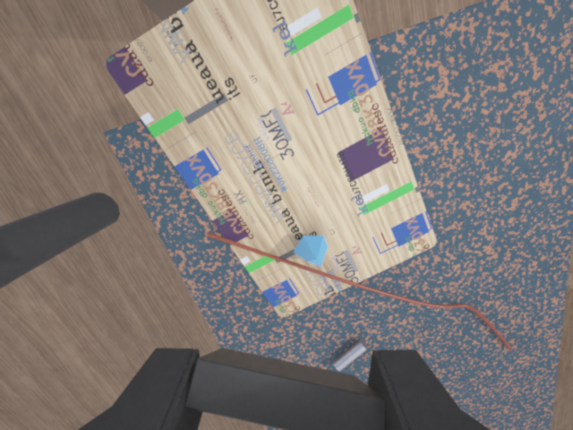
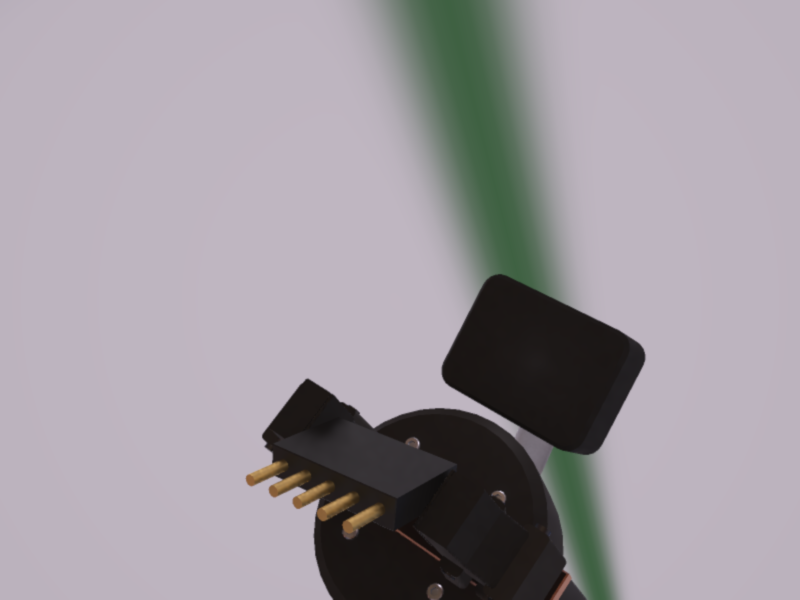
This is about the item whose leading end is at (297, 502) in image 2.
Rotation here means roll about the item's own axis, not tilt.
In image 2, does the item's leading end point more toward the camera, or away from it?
Toward

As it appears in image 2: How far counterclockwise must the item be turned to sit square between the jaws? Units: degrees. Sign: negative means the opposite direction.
-10
